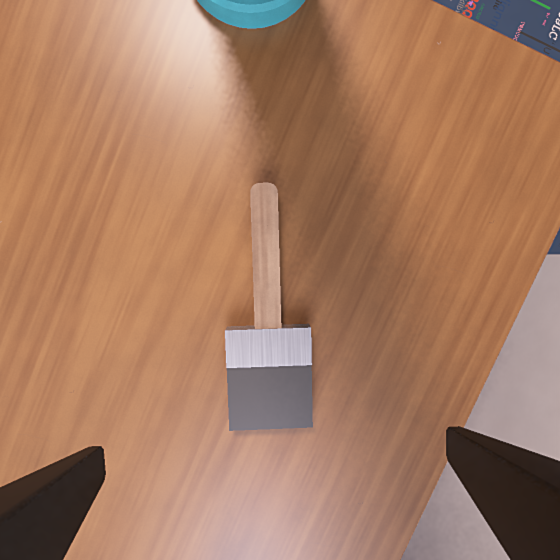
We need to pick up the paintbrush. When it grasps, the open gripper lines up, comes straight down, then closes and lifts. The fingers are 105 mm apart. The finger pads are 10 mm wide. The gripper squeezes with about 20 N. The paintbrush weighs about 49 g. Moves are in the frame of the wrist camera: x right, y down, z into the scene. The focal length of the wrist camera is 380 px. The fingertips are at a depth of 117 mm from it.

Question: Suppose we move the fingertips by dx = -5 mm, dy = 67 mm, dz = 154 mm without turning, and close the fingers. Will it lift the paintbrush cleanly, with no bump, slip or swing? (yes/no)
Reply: no
